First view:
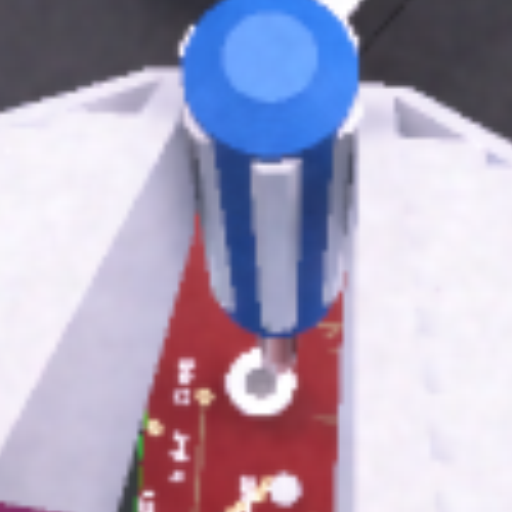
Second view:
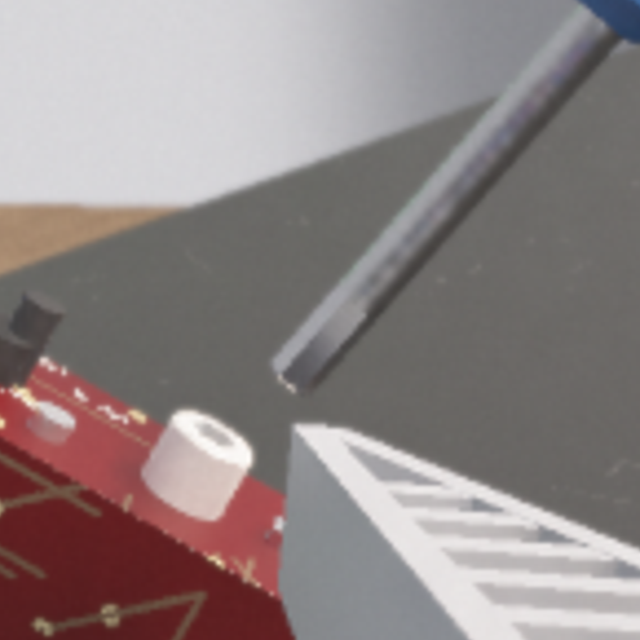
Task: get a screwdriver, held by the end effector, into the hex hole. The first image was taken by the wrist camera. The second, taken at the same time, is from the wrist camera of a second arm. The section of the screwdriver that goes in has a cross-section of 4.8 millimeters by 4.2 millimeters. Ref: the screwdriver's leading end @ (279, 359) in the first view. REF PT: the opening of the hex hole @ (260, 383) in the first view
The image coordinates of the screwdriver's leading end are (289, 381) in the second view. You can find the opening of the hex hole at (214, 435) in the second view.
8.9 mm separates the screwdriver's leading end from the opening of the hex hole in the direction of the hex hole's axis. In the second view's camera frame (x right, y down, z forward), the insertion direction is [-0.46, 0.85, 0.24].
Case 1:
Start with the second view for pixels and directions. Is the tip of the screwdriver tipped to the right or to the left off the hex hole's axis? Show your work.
Tip at (289, 381)
30 mm back along its center line: (502, 135)
If it were straight, that would be at (453, 101)
The difference has a component of 60.0 px to the right
At about 11.31 px/mm, that's 60.0 / 11.31 = 5.3 mm
Its rear end leans asin(5.3 / 30) = 10° that way, so its tip points to the left
So: Left

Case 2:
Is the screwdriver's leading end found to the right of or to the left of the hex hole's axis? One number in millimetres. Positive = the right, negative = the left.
3.4

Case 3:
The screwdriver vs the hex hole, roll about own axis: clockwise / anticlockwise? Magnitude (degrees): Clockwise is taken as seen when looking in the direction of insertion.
Can't tell exactly from this view: probably between 17° clockwise and 16° anticlockwise. I'd look again from closer, or from another side.

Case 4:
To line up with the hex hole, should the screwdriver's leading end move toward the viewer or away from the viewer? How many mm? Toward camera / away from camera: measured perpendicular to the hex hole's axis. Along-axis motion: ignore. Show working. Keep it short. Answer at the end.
Tip at (289, 381), hex hole at (214, 435)
Gap along the axis ≈ 8.9 mm
Pushed straight in, it lands at (242, 459)
Its miss has a component of 6.8 px toward the viewer
Scale that way ≈ 3.23 px/mm
Offset = 6.8 / 3.23 = 2.1 mm
So: Away, 2.1 mm
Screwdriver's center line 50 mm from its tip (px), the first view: (276, 270)
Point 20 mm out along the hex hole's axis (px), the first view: (256, 384)
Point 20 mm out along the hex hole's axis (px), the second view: (318, 257)
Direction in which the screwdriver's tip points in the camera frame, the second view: [-0.61, 0.75, 0.24]
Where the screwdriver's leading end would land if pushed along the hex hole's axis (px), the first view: (280, 359)
